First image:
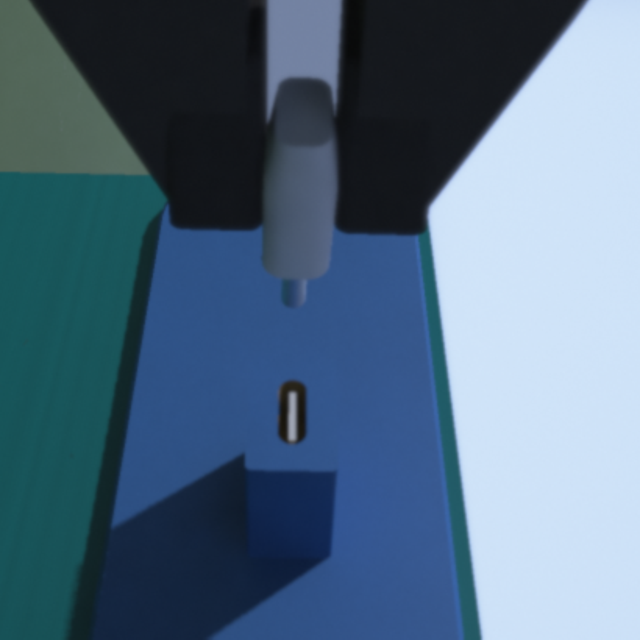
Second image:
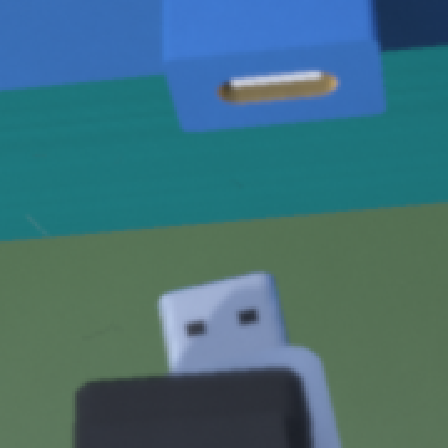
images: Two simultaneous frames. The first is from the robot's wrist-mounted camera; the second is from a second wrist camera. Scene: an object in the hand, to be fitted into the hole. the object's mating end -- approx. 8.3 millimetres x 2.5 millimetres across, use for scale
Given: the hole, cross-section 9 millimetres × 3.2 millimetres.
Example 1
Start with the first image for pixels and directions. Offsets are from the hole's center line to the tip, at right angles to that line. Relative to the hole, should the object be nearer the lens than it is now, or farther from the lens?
Nearer
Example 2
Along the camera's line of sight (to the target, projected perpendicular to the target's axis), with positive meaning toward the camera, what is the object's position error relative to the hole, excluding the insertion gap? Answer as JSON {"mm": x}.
{"mm": -5.0}
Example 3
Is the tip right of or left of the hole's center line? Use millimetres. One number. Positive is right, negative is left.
-0.2
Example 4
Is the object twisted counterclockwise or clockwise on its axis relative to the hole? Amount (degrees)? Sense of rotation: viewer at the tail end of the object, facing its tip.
0°
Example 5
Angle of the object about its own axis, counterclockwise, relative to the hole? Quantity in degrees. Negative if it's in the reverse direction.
0
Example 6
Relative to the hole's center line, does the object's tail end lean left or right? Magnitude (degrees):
Right, 1°
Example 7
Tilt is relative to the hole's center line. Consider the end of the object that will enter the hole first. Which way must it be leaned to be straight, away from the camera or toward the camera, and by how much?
Toward the camera, 9°
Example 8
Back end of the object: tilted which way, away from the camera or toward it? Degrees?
Toward the camera, 9°
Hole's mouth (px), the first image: (292, 411)
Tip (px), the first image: (293, 277)
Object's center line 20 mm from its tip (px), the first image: (301, 145)
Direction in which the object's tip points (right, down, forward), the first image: [-0.05, 0.65, 0.76]
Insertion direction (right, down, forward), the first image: [-0.03, 0.76, 0.65]
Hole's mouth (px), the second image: (276, 87)
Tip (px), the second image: (216, 288)
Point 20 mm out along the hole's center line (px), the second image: (290, 334)
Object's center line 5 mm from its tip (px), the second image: (228, 353)
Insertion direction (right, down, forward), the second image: [-0.01, -0.79, 0.61]
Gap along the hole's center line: 16.0 mm
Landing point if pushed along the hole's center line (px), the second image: (210, 95)
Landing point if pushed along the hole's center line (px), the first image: (291, 376)
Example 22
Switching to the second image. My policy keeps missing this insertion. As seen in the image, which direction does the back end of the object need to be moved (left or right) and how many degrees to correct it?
Left, 9 degrees
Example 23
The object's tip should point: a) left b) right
b
